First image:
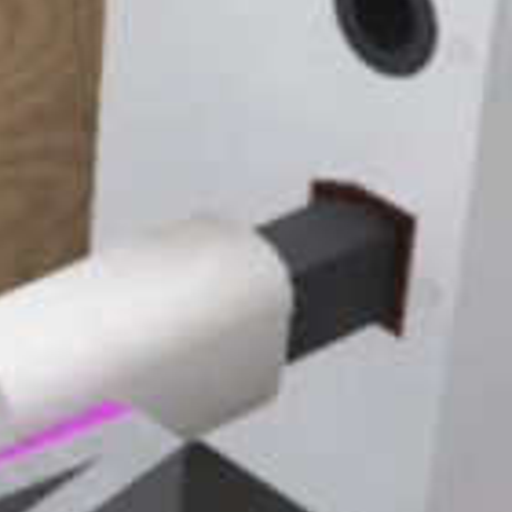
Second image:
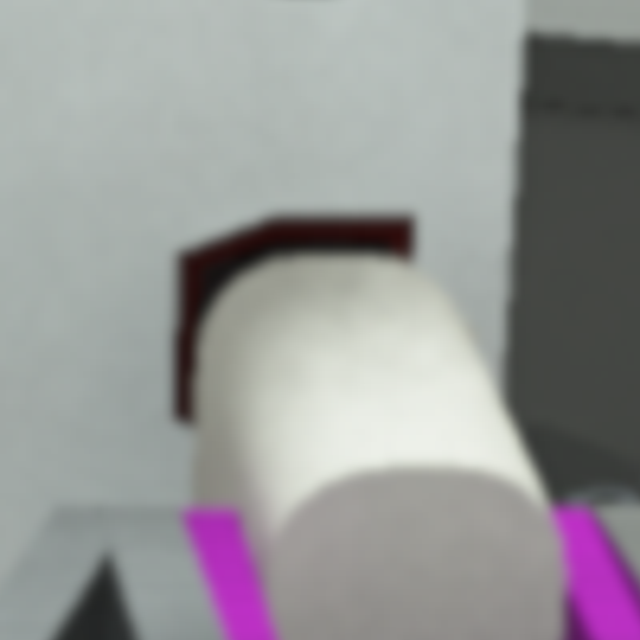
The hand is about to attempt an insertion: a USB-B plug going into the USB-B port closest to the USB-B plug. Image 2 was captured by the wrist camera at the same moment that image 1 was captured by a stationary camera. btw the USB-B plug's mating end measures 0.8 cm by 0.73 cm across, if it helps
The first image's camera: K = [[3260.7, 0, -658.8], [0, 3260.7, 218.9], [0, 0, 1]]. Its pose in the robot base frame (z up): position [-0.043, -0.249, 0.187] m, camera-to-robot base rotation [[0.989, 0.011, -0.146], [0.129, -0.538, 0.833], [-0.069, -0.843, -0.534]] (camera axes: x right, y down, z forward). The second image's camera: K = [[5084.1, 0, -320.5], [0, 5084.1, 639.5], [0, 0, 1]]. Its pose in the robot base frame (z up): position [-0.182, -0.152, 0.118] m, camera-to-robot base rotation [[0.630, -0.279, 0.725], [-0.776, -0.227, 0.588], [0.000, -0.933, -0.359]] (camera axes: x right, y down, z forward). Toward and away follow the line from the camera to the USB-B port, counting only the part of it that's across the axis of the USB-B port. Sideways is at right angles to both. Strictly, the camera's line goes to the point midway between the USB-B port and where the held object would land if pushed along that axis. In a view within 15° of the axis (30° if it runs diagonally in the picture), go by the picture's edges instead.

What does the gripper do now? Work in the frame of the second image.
It's lined up and straight, so push it straight in.
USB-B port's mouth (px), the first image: [357, 249]
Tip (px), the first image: [356, 250]
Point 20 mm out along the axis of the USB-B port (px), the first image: [153, 344]
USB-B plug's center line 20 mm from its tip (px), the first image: [152, 344]
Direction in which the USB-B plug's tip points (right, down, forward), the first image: [0.85, -0.33, 0.41]
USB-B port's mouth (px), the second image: [291, 336]
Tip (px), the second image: [293, 336]
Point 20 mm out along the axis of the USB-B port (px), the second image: [350, 492]
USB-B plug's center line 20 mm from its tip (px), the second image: [350, 493]
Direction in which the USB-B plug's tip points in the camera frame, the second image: [0.00, -0.36, 0.93]
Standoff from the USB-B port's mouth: 0 mm
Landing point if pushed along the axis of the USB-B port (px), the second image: [292, 335]
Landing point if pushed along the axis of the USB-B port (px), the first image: [358, 249]
